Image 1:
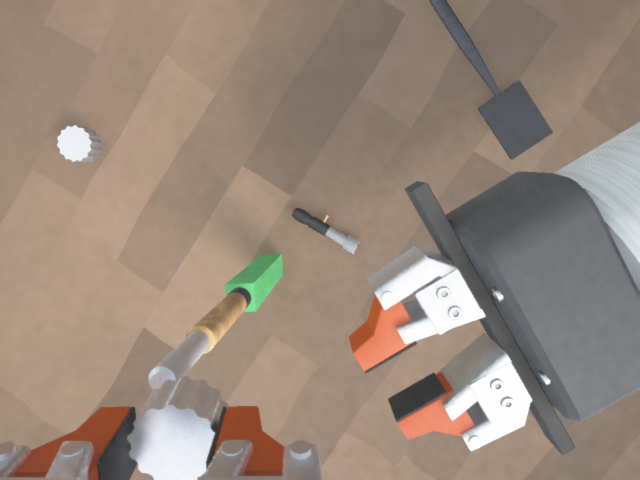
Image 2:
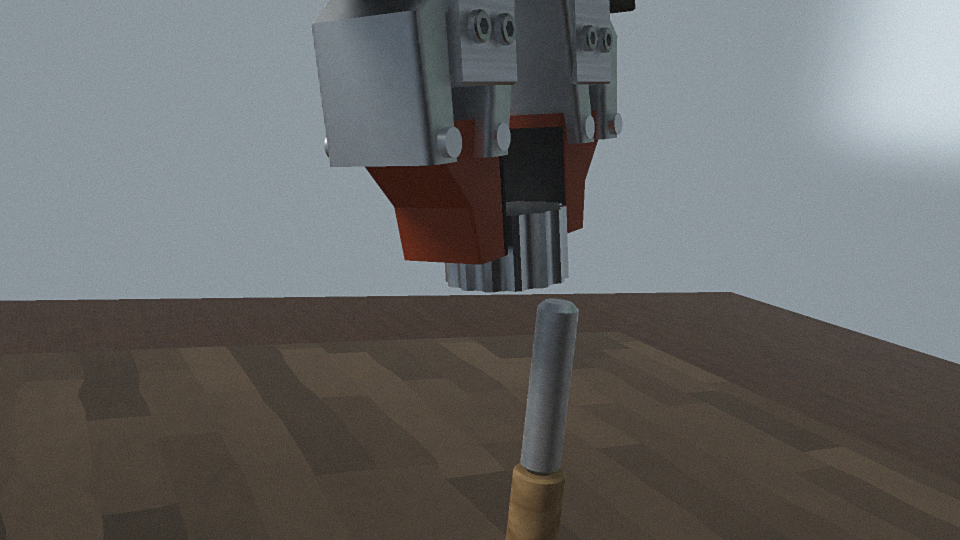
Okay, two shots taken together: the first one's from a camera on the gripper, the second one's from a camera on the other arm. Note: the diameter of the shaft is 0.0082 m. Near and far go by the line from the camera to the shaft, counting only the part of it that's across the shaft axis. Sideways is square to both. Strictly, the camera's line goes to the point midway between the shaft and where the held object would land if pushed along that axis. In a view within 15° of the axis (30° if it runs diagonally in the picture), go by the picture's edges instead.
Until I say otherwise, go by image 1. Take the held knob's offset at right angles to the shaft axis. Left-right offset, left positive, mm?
-11.9 mm
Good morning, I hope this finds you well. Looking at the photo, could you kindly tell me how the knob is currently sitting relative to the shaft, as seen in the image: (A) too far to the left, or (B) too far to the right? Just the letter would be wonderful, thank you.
B
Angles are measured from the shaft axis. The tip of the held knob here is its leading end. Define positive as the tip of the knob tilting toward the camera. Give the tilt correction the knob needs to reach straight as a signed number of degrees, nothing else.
-2
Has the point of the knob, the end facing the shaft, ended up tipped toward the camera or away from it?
Toward the camera
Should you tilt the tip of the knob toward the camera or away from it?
away
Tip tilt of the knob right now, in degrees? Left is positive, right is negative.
+8°
